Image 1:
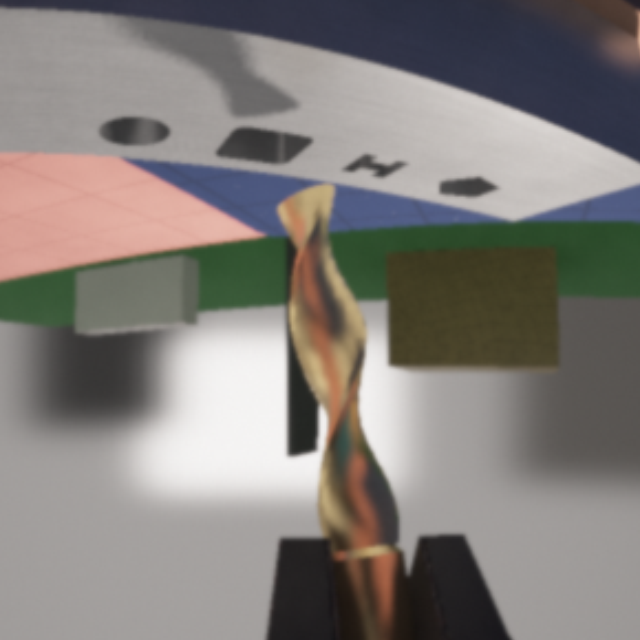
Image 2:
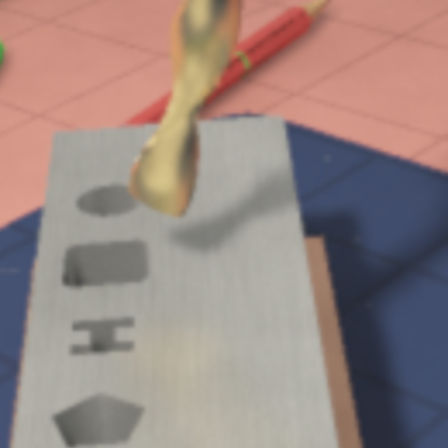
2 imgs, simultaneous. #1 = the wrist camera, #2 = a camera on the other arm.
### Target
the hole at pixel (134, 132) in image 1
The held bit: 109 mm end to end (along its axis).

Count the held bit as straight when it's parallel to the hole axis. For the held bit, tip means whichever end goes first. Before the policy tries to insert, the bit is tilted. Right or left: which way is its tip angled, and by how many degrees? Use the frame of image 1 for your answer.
Left, 6 degrees
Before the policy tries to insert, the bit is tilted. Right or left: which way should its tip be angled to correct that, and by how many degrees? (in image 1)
Right, 6 degrees
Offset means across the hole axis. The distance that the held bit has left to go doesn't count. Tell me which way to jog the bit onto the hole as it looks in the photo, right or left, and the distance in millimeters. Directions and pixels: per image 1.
Left, 30.5 millimeters
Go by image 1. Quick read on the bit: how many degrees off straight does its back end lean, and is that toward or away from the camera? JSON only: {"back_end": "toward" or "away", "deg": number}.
{"back_end": "toward", "deg": 17}
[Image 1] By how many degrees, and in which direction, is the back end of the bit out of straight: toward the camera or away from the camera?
17°, toward the camera
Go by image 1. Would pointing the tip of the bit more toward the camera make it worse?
No
